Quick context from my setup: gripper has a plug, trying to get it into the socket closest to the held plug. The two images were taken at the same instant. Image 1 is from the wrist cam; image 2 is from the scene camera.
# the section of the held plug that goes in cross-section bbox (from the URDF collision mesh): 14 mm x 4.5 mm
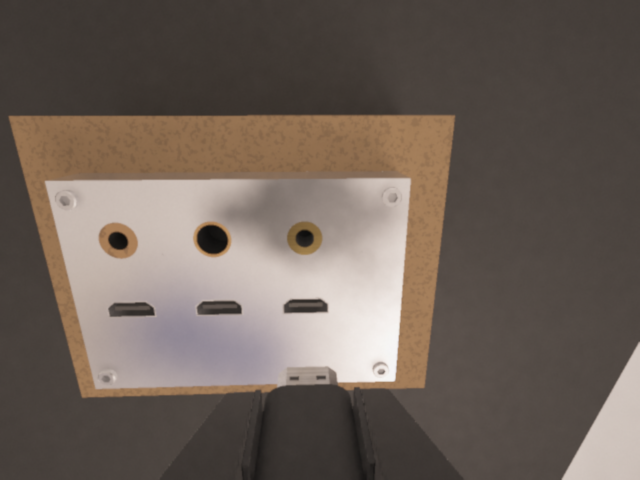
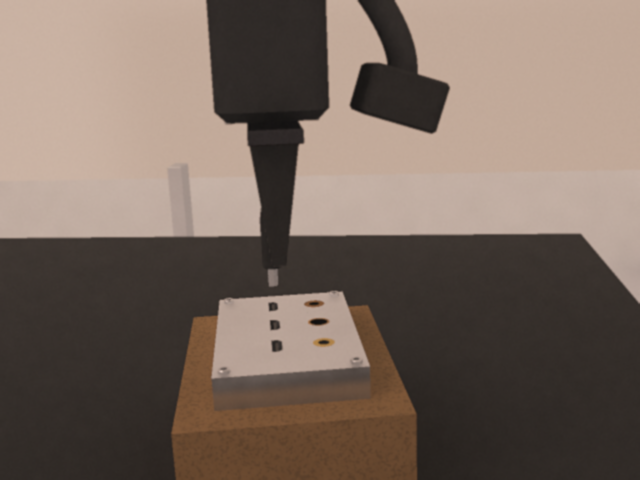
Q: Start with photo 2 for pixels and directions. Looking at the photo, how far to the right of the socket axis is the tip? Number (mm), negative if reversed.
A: 0
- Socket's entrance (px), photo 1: (305, 305)
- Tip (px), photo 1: (307, 373)
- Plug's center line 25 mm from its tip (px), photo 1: (308, 467)
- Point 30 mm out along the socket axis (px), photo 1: (306, 363)
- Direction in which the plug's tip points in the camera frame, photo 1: [-0.04, -0.32, 0.95]
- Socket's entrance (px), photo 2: (277, 345)
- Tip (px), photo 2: (273, 281)
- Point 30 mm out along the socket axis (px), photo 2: (273, 289)
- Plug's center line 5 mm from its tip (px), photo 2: (272, 272)
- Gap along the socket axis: 34 mm
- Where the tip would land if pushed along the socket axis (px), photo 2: (277, 346)
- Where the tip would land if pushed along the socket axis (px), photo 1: (306, 306)
